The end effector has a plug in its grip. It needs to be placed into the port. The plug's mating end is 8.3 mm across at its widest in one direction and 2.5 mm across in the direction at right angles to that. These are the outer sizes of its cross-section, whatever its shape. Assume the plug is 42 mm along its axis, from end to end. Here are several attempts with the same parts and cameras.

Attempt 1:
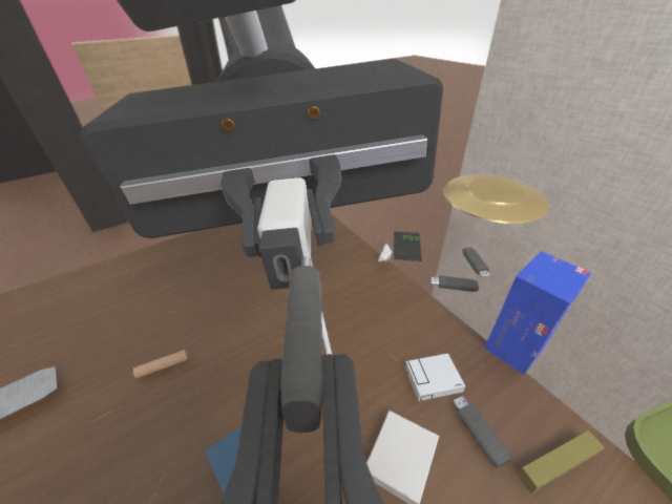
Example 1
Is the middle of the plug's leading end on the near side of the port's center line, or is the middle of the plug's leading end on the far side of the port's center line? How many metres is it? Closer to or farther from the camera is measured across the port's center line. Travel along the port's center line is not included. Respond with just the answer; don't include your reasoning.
0.0013 m to the near side
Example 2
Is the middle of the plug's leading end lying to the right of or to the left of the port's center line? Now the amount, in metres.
0.0065 m right
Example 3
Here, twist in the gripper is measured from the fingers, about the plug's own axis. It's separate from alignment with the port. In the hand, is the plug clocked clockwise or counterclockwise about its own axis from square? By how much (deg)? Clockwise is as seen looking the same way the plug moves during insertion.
3° clockwise
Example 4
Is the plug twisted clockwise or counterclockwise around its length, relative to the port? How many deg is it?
4° clockwise
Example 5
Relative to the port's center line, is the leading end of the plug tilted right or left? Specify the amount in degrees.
0°
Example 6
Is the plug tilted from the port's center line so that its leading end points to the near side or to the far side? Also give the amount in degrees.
3° to the far side

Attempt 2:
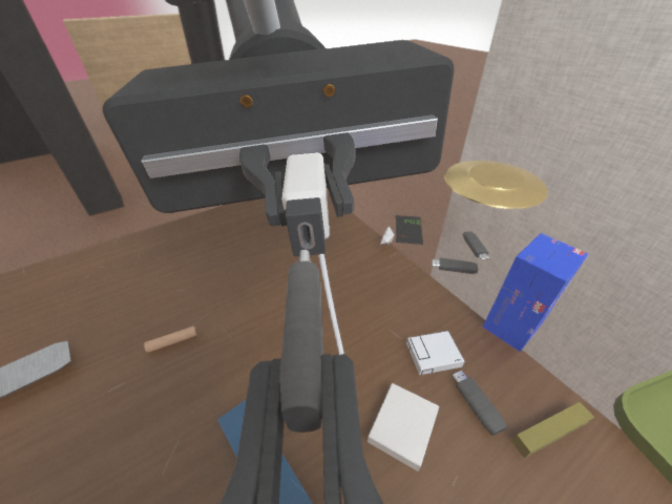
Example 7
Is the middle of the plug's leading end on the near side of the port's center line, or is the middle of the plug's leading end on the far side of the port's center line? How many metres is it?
0.0000 m
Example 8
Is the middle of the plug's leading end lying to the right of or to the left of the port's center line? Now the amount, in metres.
0.0000 m
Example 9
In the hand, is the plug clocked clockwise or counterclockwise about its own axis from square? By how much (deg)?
0°
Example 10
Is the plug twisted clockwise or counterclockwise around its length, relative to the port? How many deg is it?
0°
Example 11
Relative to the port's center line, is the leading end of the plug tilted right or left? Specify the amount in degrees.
0°
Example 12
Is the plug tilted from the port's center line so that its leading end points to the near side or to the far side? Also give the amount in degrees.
0°

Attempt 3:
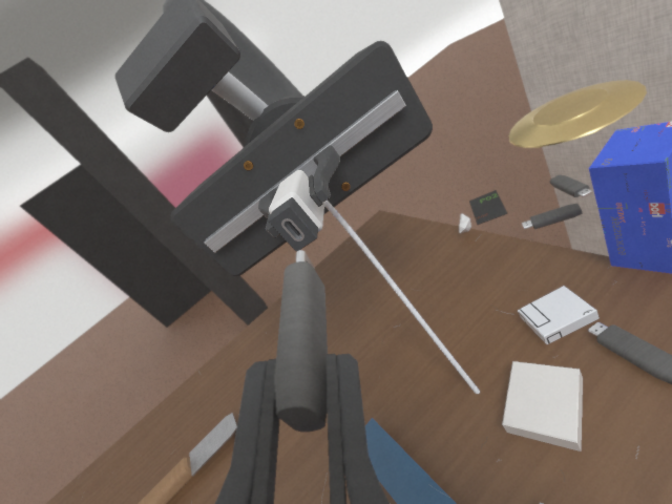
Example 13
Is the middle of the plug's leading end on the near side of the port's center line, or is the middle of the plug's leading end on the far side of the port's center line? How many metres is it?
0.0072 m to the near side
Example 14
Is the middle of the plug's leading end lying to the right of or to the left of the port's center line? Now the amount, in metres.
0.0057 m right
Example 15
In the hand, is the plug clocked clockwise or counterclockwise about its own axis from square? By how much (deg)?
17° counterclockwise
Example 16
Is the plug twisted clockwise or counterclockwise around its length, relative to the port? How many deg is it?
15° clockwise
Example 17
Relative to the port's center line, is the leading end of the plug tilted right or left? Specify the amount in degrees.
6° left
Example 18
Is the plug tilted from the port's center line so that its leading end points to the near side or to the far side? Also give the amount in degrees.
9° to the near side

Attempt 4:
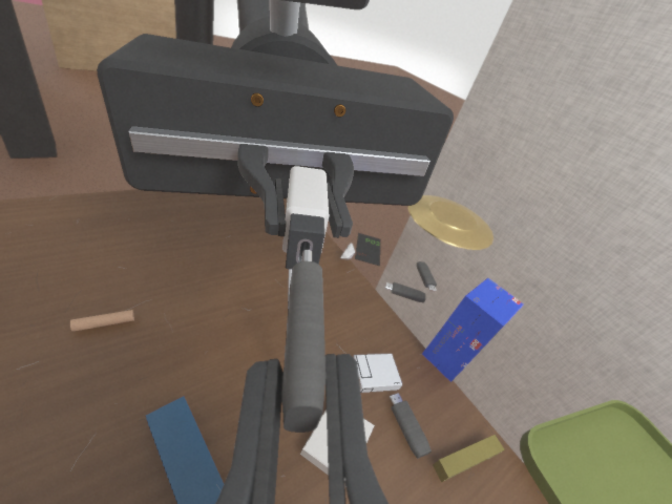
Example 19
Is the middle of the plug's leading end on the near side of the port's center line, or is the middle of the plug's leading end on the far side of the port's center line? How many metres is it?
0.0042 m to the near side
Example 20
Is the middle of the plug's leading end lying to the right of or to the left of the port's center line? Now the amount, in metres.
0.0005 m right
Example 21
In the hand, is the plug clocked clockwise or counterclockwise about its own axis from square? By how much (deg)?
15° clockwise
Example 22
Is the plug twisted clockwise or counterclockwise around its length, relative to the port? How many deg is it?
0°
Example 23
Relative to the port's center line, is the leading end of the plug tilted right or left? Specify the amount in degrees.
0°
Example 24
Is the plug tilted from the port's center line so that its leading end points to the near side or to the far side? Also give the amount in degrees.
0°

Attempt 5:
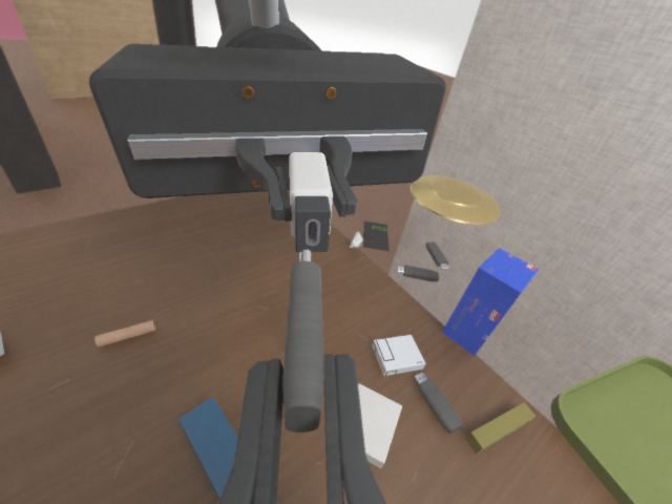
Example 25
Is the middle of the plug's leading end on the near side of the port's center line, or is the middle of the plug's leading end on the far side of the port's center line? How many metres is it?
0.0004 m to the near side
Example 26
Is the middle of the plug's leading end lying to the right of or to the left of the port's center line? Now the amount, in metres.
0.0026 m left
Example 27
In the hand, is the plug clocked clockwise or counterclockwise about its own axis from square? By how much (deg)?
10° clockwise
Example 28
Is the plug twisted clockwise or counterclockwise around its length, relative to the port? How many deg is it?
2° clockwise
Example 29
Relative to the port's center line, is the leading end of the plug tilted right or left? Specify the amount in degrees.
3° right
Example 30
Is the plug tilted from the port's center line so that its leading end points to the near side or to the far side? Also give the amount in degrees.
0°

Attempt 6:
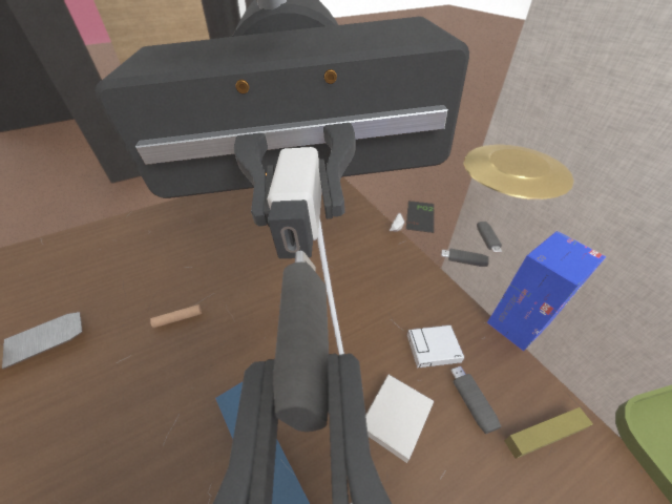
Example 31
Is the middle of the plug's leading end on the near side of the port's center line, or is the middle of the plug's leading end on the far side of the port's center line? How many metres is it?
0.0001 m to the far side
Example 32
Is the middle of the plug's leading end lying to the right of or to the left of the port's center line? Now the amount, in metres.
0.0049 m right
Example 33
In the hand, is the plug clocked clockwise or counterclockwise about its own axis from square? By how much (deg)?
23° counterclockwise
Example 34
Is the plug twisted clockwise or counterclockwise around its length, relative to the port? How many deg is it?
23° counterclockwise
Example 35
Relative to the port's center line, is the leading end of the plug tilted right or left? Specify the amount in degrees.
3° left
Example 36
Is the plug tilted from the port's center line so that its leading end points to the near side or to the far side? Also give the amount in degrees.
5° to the far side

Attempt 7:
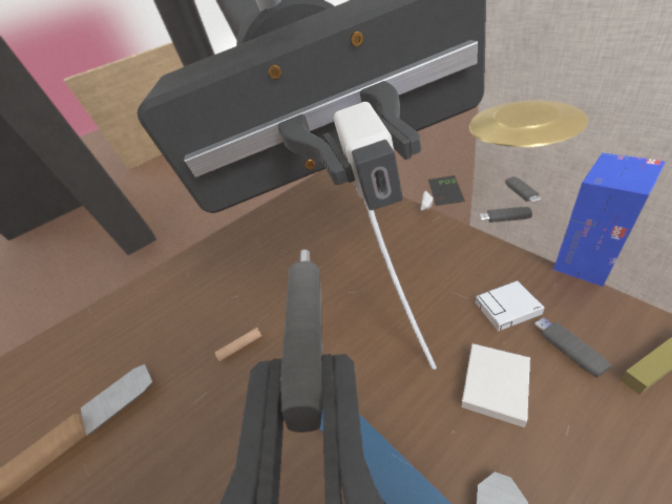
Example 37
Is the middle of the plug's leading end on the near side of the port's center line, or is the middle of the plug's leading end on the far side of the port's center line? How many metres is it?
0.0107 m to the far side
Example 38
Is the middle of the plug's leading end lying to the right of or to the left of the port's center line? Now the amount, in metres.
0.0251 m left
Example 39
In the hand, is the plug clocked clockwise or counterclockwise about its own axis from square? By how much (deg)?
2° clockwise
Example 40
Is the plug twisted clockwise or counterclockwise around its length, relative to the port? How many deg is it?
14° clockwise
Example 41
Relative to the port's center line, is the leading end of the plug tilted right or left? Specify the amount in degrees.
4° right
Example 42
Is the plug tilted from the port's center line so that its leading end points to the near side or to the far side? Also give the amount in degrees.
1° to the far side

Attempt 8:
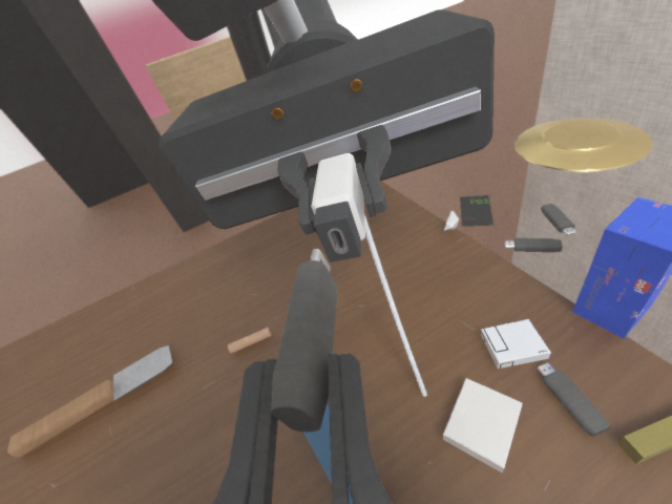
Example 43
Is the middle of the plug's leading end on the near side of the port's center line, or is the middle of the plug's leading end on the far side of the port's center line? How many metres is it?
0.0012 m to the near side
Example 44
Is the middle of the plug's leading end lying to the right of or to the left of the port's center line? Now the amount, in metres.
0.0043 m left
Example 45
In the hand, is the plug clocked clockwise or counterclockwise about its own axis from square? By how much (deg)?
20° counterclockwise
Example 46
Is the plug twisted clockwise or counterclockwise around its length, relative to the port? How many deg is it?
7° counterclockwise
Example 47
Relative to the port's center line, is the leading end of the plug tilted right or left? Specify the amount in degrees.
2° right
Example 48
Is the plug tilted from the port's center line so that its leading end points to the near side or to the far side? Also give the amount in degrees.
0°
